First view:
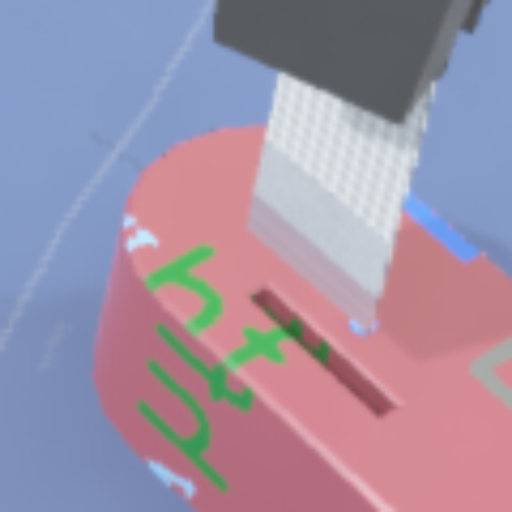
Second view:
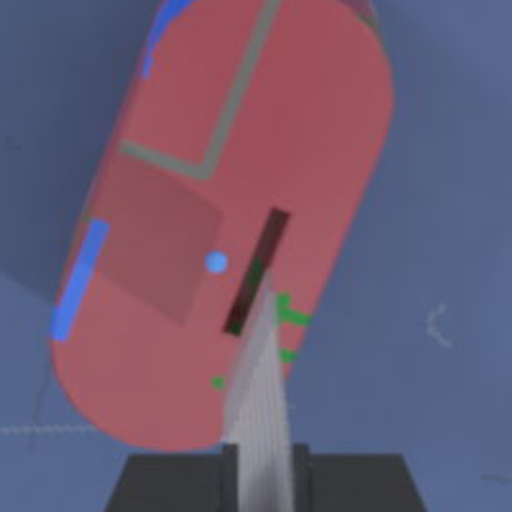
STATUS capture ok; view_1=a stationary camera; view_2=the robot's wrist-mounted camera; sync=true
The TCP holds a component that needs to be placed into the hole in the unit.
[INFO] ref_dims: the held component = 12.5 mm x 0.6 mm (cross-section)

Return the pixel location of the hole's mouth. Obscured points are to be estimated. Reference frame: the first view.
(323, 348)
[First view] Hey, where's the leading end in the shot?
(308, 278)
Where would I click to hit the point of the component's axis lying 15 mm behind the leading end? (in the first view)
(341, 140)
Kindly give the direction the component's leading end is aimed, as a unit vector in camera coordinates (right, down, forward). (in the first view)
[-0.03, 0.65, 0.76]
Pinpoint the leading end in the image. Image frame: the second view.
(247, 327)
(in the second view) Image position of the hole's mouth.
(255, 274)
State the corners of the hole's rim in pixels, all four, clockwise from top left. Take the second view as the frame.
(272, 208), (290, 214), (240, 339), (221, 332)
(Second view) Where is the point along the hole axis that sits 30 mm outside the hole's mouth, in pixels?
(255, 454)
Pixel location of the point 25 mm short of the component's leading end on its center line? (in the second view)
(258, 494)
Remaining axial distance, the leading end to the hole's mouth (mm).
5.3 mm
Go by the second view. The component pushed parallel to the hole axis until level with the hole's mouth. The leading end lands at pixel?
(247, 299)
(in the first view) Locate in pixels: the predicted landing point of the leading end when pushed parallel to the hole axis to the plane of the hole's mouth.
(295, 325)
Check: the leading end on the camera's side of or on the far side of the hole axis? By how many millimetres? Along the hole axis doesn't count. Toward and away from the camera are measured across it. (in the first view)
far side, 1.4 mm
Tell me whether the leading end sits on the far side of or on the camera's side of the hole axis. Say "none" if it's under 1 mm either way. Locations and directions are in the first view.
far side
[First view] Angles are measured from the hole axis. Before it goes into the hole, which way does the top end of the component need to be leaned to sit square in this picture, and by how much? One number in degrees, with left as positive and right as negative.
-2°
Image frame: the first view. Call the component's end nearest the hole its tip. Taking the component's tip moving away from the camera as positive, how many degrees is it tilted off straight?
2°
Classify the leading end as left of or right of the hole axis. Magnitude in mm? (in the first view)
left, 2.4 mm
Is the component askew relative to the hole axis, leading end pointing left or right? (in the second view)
left
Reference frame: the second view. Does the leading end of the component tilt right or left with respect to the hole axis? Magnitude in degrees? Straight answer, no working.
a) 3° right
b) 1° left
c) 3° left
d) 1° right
c
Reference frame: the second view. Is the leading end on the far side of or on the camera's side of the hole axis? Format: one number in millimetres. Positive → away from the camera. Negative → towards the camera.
2.7
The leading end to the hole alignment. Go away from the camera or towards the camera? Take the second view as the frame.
towards
